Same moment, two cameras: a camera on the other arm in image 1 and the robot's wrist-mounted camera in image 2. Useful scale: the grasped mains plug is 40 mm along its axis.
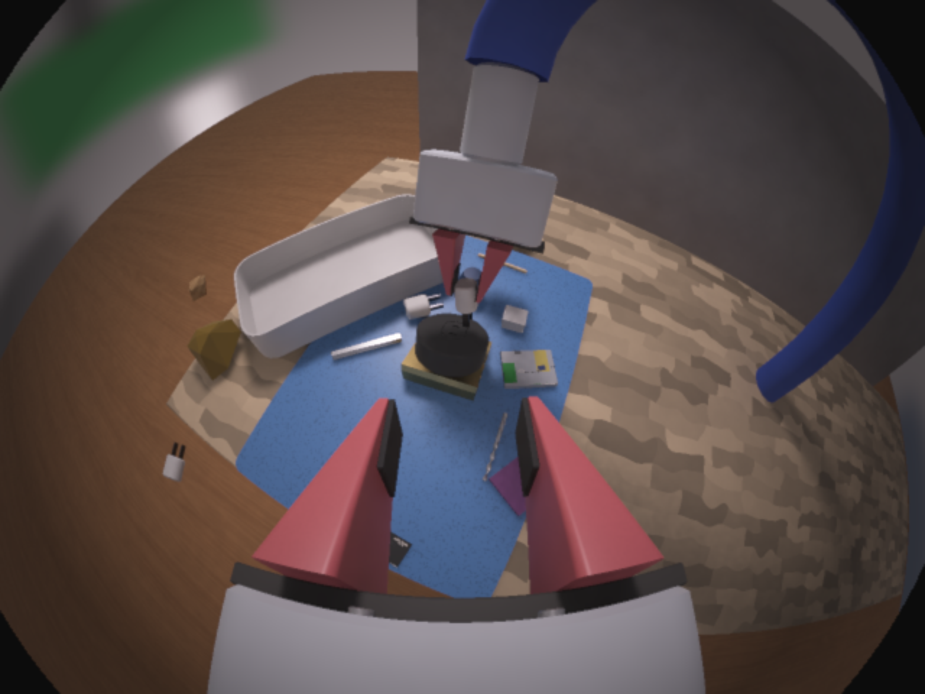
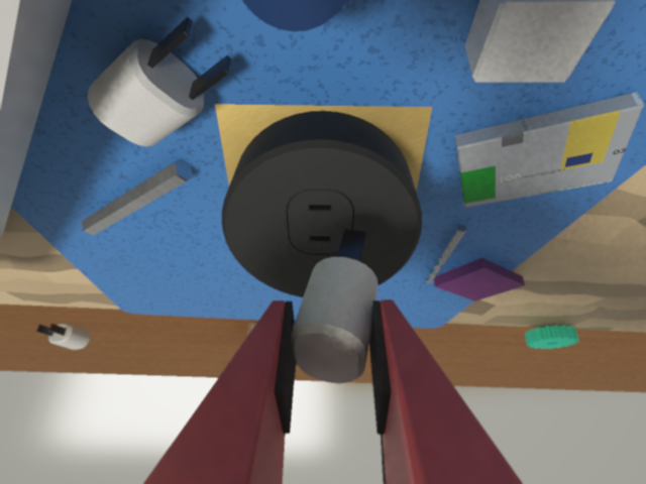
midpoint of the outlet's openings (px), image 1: (454, 329)
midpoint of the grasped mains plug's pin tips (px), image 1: (467, 322)
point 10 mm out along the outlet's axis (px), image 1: (456, 320)
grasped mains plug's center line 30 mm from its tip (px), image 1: (466, 293)
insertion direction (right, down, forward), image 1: [-0.14, 0.77, 0.63]
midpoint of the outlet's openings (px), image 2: (320, 224)
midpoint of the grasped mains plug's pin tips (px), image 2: (355, 247)
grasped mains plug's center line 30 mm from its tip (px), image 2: (334, 326)
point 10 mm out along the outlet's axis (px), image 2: (319, 243)
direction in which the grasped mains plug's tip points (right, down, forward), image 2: [0.23, -0.65, 0.72]
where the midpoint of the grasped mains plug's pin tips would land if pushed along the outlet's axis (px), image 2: (353, 225)
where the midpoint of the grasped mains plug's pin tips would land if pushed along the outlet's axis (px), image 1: (465, 332)

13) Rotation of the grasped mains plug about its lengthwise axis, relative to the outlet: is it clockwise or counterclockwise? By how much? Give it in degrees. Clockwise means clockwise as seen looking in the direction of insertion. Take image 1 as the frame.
counterclockwise, 2°

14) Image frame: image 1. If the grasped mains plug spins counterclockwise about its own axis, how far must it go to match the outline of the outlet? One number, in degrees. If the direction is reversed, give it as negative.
-2

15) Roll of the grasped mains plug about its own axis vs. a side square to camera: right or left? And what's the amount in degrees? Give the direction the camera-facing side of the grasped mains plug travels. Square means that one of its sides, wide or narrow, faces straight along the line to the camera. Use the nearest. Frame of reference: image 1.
Unclear from this view: probably between 36° left and 2° right. A closer look or another angle would help.

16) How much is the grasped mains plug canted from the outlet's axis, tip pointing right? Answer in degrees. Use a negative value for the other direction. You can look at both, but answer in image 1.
12

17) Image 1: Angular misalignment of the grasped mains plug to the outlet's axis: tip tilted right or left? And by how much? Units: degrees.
right, 12°

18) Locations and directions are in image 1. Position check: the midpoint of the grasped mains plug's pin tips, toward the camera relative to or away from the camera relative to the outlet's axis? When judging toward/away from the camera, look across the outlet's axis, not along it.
toward

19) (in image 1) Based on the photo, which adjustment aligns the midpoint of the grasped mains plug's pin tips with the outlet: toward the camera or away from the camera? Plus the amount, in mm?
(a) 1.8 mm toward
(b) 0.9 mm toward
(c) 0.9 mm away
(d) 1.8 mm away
d
